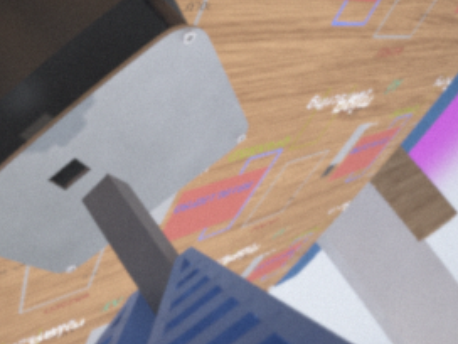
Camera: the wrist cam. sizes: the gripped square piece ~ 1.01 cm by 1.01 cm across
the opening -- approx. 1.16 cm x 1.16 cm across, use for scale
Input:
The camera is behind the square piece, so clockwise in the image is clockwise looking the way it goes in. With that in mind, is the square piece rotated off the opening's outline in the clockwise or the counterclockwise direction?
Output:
It's rotated off in the counterclockwise direction.
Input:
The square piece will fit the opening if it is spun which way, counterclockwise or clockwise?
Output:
clockwise
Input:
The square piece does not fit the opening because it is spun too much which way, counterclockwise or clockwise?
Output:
counterclockwise
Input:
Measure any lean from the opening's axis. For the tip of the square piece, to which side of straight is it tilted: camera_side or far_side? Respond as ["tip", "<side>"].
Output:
["tip", "far_side"]
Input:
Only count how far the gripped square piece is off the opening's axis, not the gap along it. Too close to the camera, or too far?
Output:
Too close.
